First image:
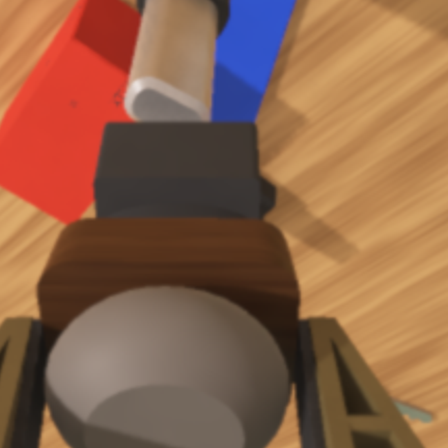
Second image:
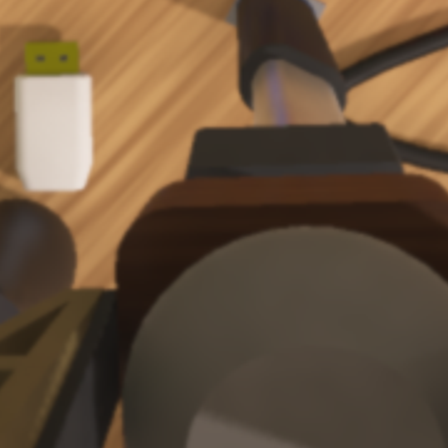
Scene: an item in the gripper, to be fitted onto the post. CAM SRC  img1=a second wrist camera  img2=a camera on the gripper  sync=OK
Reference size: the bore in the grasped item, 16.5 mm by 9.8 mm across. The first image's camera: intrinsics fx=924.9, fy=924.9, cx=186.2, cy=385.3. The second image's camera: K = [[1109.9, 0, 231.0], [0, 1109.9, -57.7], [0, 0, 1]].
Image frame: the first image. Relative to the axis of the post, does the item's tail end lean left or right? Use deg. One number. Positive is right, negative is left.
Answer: 1
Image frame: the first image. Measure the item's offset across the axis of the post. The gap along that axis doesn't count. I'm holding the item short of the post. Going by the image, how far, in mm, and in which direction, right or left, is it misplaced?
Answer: 3.8 mm, right
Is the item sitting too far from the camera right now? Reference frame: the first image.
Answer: Yes
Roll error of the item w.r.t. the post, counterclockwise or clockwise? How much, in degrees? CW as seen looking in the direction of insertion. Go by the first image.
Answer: counterclockwise, 29°
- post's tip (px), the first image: (166, 114)
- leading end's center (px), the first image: (181, 170)
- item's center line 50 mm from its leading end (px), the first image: (168, 366)
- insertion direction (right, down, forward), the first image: [0.05, -0.69, 0.72]
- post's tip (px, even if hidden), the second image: (311, 170)
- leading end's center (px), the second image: (292, 194)
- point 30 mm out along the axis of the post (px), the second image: (328, 245)
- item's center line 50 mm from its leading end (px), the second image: (307, 377)
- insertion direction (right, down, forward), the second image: [0.00, -0.10, 0.99]
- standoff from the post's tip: 16.4 mm
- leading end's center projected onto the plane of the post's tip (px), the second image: (286, 158)
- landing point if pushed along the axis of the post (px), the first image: (186, 124)
